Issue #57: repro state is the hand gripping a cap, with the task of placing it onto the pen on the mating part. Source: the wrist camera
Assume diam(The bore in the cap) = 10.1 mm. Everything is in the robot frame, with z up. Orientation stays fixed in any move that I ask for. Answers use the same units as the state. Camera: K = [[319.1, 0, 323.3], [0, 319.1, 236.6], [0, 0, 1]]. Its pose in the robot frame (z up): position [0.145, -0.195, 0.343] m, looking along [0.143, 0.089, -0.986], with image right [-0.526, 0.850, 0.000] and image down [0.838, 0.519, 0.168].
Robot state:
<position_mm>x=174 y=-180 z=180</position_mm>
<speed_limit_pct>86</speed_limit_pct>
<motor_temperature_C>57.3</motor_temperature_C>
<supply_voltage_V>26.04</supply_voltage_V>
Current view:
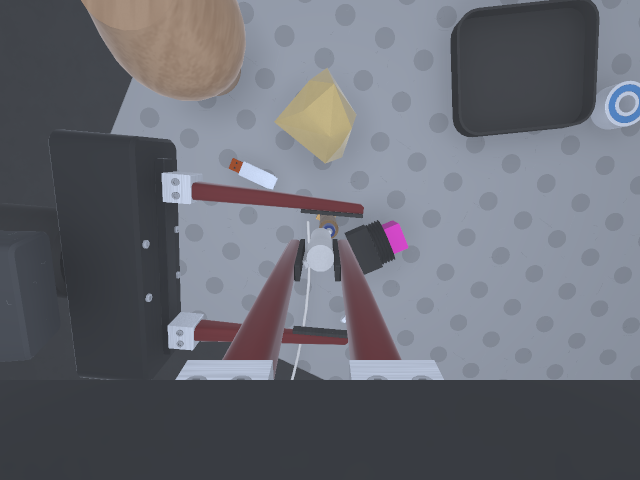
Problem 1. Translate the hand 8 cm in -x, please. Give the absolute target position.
x=94 y=-180 z=180

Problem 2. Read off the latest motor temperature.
57.3 C
